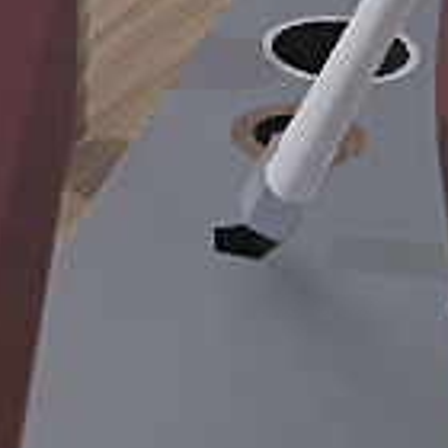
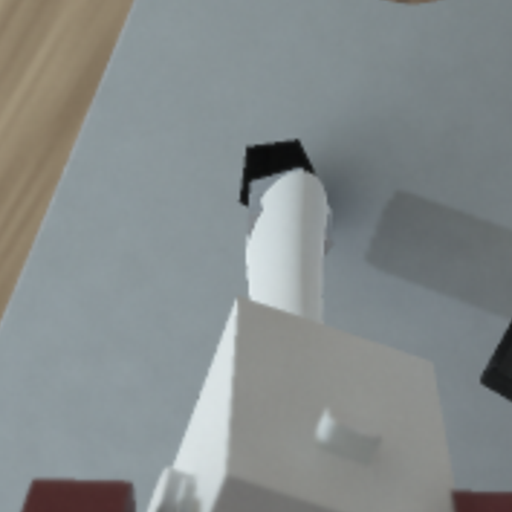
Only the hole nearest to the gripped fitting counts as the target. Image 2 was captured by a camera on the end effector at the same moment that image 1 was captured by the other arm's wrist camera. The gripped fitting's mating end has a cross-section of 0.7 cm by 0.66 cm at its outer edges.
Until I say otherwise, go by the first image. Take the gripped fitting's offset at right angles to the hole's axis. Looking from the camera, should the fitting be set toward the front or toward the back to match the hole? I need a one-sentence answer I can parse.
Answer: It should be set toward the back.
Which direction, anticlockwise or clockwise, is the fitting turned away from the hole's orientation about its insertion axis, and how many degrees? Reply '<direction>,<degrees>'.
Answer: anticlockwise,4.7
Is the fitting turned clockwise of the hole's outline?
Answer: No.
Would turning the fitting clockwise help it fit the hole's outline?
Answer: Yes.
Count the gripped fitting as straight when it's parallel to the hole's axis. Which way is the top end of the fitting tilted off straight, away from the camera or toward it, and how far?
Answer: Toward the camera, 3.4 degrees
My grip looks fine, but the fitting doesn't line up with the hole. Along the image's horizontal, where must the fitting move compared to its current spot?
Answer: To the left of it.
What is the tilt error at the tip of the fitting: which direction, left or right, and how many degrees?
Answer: Left, 21.4°
